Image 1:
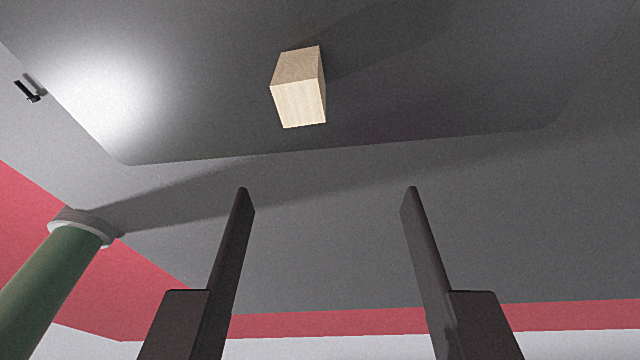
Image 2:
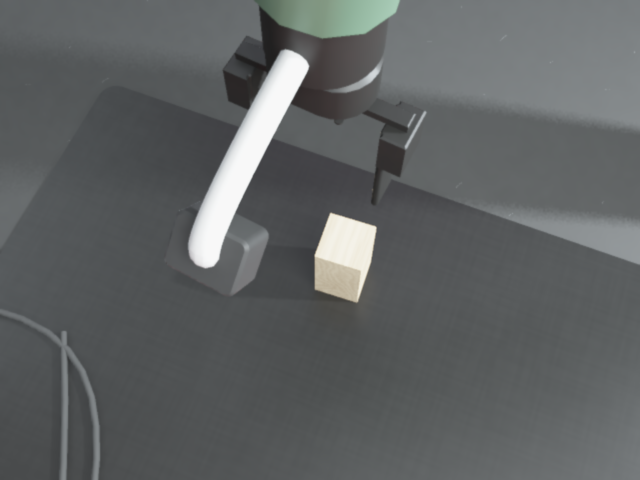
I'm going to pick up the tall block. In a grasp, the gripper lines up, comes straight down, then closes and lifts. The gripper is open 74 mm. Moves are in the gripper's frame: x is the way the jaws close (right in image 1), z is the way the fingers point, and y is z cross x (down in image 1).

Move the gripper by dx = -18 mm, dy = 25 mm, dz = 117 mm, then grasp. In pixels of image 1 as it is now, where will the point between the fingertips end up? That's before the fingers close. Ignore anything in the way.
[306, 116]

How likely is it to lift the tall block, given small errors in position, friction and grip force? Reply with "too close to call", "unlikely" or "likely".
too close to call

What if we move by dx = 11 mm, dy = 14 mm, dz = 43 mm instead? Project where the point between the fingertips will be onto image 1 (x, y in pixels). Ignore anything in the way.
[343, 161]

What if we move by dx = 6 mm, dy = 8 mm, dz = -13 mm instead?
[340, 231]

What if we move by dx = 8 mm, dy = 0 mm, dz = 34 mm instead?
[339, 154]

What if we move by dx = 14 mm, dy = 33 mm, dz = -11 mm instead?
[352, 252]

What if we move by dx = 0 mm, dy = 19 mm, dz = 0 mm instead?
[326, 222]

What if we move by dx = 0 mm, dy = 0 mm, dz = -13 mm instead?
[326, 221]

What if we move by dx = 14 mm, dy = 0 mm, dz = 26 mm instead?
[350, 164]

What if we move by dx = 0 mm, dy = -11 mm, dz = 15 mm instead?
[326, 163]
